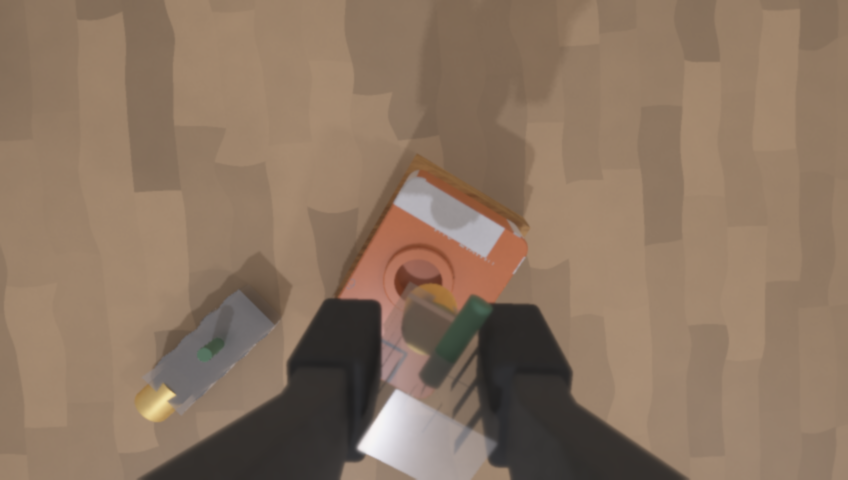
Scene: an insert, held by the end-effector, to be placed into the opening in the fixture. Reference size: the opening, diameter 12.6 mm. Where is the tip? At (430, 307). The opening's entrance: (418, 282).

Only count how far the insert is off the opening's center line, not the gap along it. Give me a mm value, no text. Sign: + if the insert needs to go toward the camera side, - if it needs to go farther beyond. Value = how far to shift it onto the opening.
-3.2
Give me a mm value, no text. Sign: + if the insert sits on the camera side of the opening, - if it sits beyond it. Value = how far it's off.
3.2
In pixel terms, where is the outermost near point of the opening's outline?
(420, 259)
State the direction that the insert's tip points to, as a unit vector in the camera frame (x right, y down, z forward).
[0.02, -0.25, 0.97]
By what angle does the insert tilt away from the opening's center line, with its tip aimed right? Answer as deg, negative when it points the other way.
-0.8
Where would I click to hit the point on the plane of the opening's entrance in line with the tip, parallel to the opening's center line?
(432, 272)
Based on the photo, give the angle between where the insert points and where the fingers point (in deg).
0.0
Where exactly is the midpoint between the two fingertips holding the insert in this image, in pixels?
(429, 343)
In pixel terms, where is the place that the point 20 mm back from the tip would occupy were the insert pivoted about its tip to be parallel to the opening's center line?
(427, 353)
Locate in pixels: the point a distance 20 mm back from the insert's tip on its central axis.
(429, 352)
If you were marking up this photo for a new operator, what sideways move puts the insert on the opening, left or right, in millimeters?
Left, 3.5 mm
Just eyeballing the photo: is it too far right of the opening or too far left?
It's too far right.
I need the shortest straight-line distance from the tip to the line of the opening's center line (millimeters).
4.7
